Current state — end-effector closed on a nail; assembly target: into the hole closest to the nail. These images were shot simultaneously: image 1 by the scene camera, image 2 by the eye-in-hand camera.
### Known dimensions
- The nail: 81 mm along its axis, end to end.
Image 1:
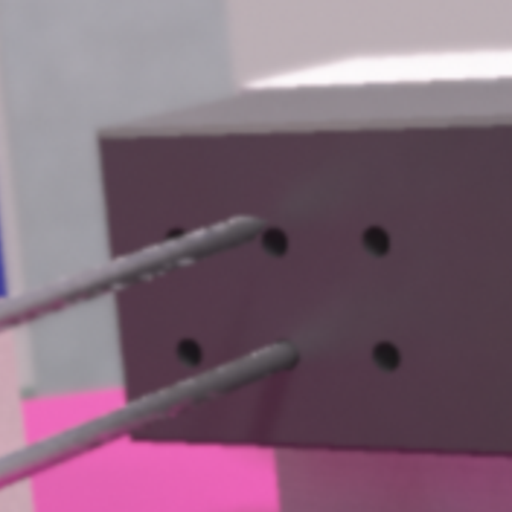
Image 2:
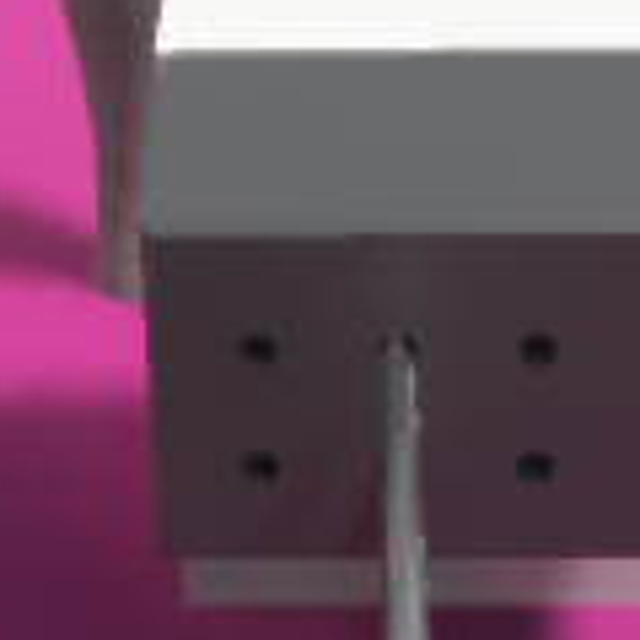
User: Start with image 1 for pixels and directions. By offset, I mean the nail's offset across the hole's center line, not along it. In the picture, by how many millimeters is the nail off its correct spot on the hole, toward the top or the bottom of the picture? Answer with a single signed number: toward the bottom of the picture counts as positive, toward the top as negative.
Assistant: -2.1 mm
